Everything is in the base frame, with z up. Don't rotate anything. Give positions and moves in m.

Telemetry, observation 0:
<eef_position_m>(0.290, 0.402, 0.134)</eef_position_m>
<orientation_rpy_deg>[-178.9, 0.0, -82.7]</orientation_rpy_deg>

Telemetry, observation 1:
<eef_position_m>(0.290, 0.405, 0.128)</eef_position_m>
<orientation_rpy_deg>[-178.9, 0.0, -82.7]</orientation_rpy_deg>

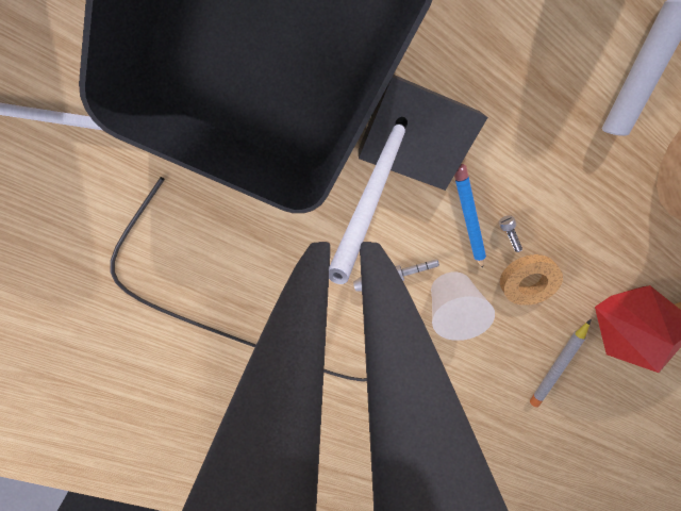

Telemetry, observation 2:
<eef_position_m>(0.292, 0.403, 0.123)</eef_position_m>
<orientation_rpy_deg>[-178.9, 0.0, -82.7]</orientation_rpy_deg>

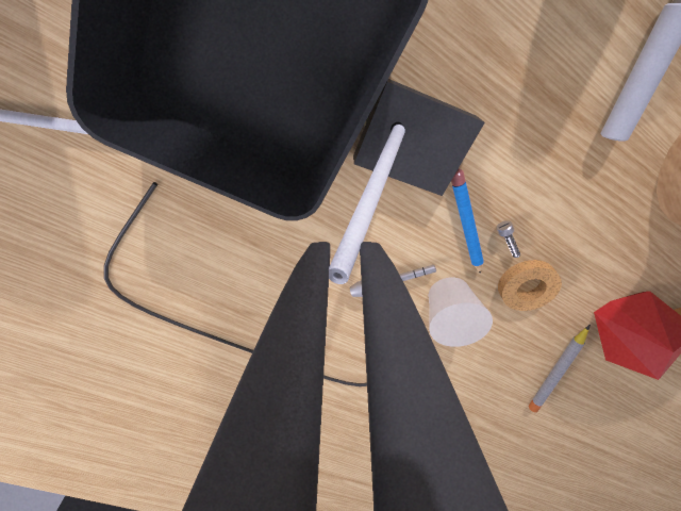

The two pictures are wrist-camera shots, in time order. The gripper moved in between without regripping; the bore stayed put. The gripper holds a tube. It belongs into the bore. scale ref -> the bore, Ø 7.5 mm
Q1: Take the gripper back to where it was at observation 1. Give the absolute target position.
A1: (0.290, 0.405, 0.128)
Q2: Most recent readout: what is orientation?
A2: [-178.9, 0.0, -82.7]
